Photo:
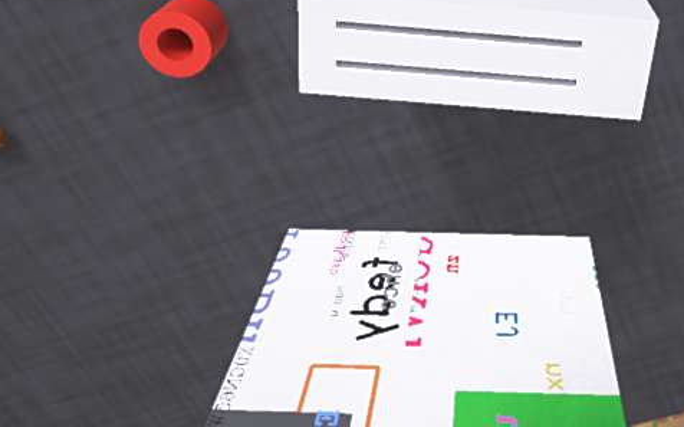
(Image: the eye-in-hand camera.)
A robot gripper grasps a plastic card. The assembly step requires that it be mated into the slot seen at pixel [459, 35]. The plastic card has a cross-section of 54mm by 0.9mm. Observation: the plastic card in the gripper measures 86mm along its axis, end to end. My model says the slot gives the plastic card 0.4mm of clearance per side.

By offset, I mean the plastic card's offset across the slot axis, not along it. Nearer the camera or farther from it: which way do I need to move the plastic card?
Nearer the camera.
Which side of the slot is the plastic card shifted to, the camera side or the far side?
The far side, 22.8 mm.
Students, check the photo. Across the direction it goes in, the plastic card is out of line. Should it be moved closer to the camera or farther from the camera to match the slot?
Closer
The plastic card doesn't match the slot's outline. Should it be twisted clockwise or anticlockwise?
clockwise
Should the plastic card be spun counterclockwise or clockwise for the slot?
Clockwise
